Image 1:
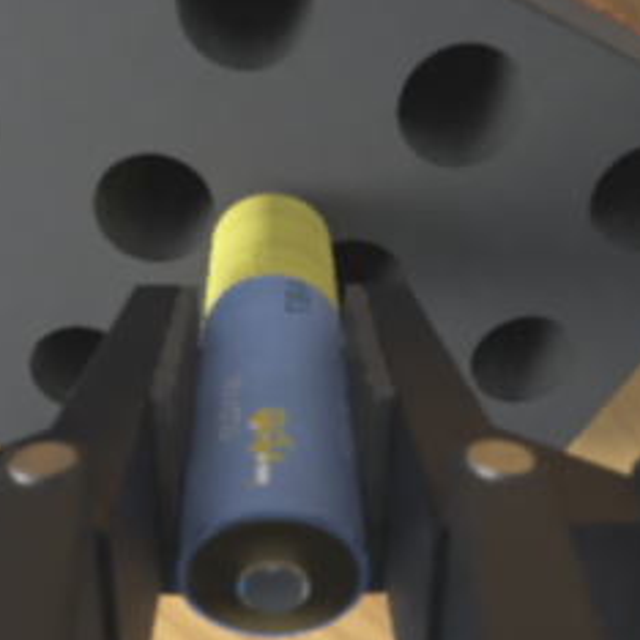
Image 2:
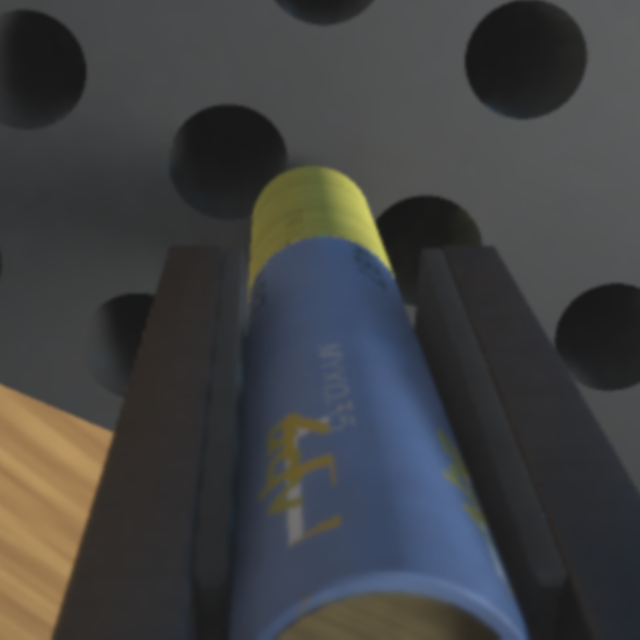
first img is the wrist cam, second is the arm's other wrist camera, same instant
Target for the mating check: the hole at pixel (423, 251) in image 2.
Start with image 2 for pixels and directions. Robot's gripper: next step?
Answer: Move the held component 15.4 mm right and 11.2 mm away from the camera. Then push it straight in.
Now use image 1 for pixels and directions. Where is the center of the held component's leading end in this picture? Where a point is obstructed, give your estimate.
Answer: (271, 245)
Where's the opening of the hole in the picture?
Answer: (154, 210)
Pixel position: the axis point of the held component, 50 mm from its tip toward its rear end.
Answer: (272, 468)
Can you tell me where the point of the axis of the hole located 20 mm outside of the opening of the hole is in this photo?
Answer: (137, 276)
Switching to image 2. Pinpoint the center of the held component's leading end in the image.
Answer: (310, 221)
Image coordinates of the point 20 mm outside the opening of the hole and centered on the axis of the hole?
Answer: (461, 326)
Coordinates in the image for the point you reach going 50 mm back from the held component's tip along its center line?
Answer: (352, 494)
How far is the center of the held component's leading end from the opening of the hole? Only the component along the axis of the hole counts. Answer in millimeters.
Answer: 1.2 mm
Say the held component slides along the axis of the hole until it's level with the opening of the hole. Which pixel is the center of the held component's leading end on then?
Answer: (310, 217)
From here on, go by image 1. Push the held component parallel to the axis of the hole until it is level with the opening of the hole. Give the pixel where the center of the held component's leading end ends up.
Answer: (271, 241)
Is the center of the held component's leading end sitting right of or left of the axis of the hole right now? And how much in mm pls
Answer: Right, 18.9 mm
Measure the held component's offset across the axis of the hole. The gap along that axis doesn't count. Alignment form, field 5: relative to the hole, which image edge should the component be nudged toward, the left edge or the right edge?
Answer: Left edge
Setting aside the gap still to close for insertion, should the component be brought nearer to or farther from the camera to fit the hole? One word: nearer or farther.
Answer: nearer
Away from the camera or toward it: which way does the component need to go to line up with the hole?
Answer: toward
